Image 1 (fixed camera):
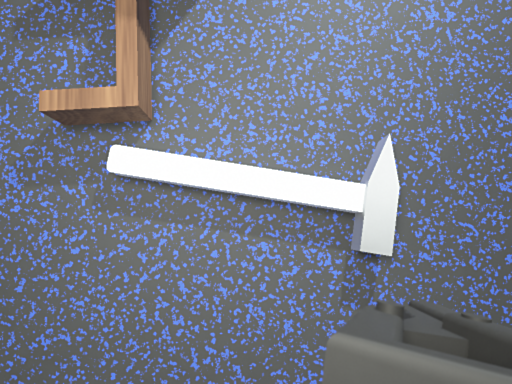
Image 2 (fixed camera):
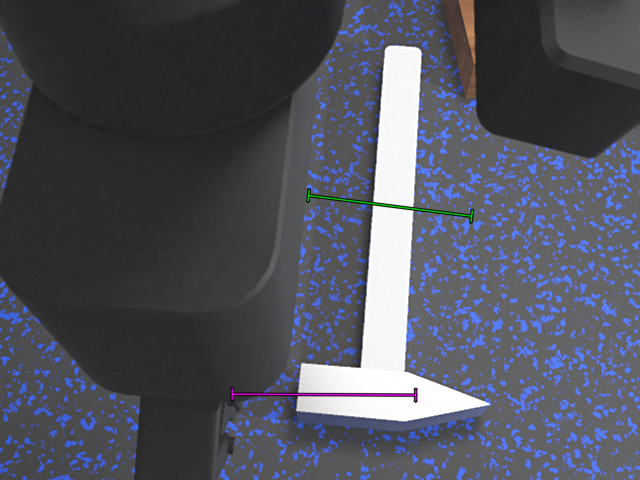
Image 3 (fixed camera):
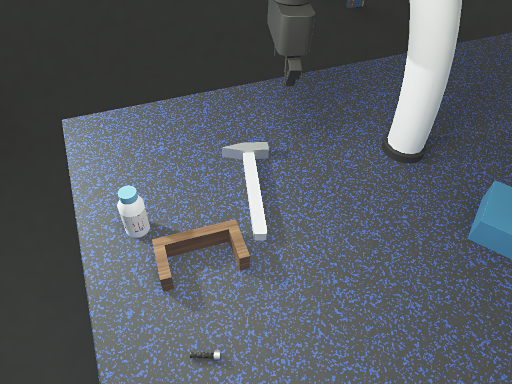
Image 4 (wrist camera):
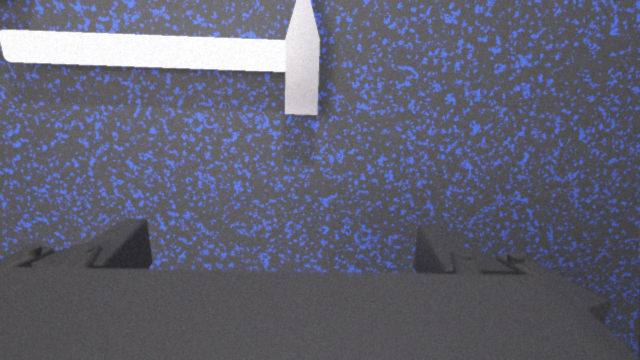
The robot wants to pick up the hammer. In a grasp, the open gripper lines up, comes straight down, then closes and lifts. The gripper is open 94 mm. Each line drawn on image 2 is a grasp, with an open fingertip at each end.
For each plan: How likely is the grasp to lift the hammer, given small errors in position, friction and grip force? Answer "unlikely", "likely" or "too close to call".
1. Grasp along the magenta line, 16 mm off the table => unlikely
